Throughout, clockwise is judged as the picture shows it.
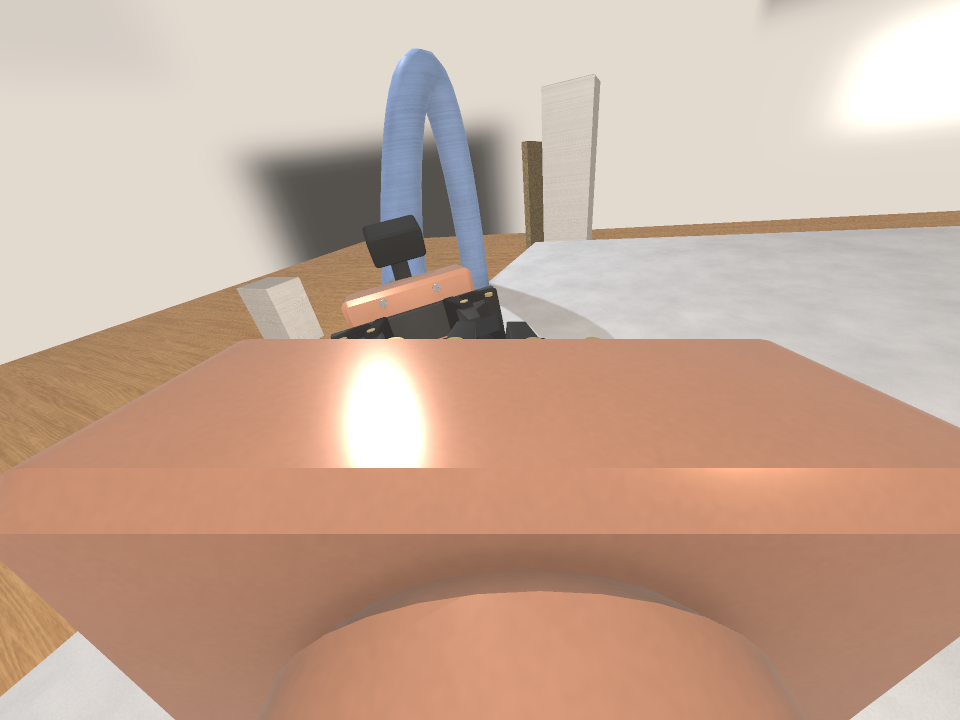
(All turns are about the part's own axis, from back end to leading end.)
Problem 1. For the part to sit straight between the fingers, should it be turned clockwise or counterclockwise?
clockwise
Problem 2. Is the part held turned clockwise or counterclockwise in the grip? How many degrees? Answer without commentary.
21.6° counterclockwise
